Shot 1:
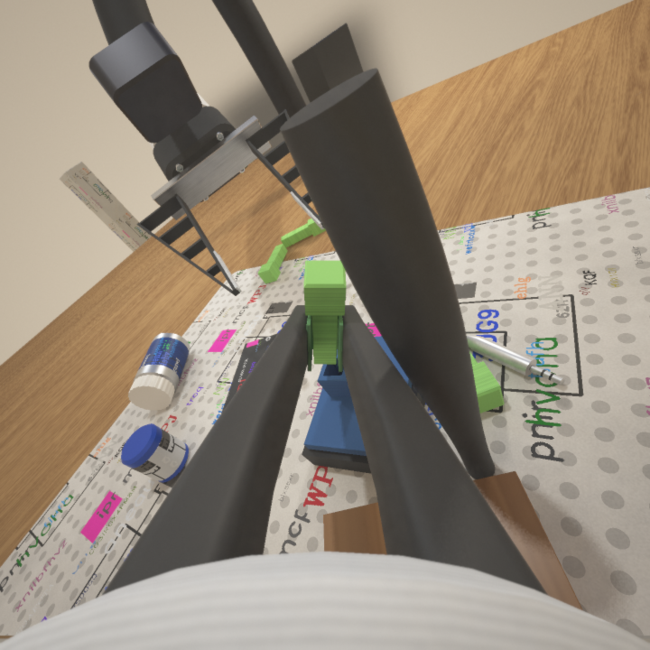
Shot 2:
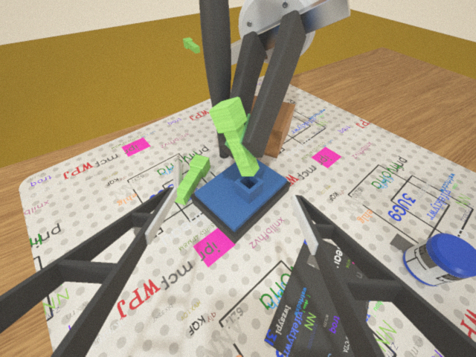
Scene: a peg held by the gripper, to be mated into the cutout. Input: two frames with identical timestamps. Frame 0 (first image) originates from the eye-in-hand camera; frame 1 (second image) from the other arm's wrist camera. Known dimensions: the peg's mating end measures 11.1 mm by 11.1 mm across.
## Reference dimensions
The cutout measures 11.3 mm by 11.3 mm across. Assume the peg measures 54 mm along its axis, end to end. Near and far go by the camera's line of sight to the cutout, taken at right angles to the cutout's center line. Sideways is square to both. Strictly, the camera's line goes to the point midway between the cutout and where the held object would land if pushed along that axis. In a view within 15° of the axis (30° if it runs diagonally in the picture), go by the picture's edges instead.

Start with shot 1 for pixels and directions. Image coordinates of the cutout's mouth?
(335, 366)
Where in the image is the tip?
(324, 355)
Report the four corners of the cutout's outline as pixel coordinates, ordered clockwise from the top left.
(328, 358), (347, 357), (341, 375), (322, 375)
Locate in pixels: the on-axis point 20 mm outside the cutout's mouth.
(317, 343)
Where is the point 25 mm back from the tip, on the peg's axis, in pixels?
(324, 322)
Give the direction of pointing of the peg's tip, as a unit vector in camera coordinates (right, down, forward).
[0.00, 0.65, 0.76]
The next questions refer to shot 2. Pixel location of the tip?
(250, 171)
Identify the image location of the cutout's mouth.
(249, 181)
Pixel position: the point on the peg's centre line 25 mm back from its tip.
(239, 143)
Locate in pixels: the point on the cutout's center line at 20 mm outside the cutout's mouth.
(250, 164)
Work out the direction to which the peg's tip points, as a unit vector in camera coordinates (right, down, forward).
[0.36, 0.79, 0.50]
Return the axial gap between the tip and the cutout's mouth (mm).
11
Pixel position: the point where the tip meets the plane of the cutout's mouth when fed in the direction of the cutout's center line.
(249, 180)
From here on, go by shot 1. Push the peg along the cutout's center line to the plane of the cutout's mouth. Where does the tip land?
(334, 367)
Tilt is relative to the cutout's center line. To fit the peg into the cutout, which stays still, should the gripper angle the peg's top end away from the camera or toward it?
Angle the top end 20 degrees away from the camera.
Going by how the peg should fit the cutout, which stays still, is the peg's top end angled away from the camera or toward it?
The top end is angled 20 degrees toward the camera.
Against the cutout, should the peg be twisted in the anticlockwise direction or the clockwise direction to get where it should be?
clockwise
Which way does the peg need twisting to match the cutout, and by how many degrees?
Clockwise, 17°
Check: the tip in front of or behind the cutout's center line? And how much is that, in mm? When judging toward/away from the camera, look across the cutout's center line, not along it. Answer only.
1 mm in front
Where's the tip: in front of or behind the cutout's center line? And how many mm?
1 mm in front
